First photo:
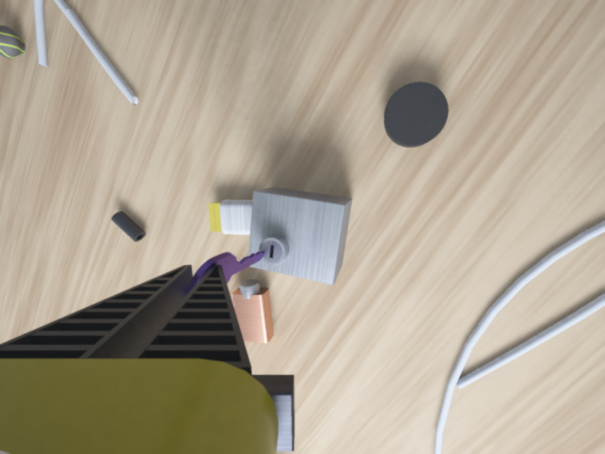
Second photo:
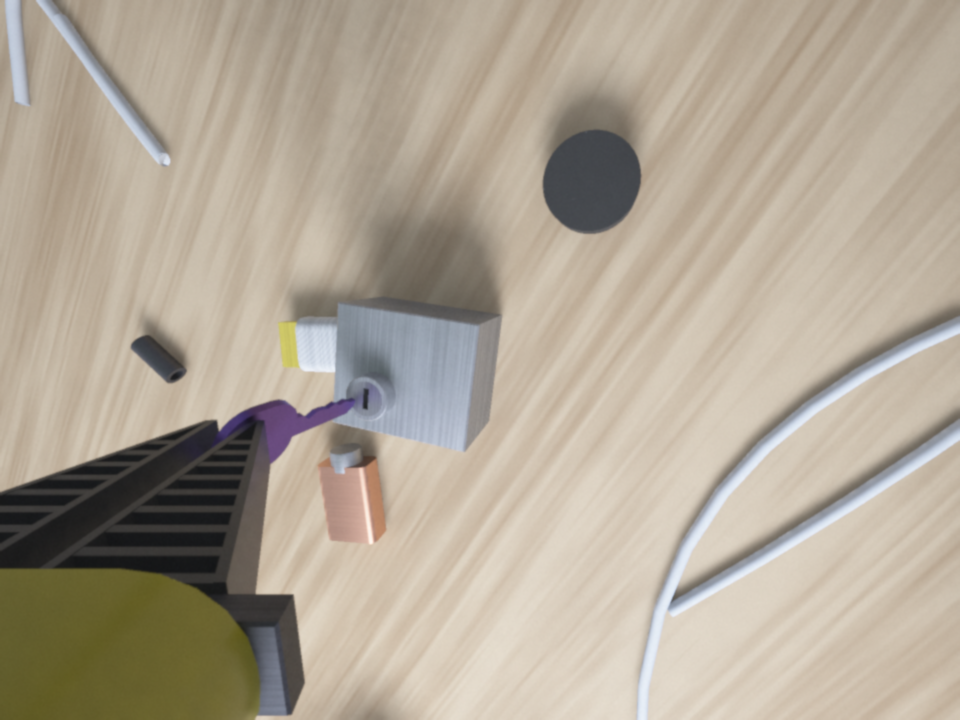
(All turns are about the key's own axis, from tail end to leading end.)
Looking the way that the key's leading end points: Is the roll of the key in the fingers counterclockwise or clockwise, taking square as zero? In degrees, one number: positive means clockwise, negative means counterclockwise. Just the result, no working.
+26
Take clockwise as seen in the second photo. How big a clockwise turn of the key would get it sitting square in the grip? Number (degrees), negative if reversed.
-26
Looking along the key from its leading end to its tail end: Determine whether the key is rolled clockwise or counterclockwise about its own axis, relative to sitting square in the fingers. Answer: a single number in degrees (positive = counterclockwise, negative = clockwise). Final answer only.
+26
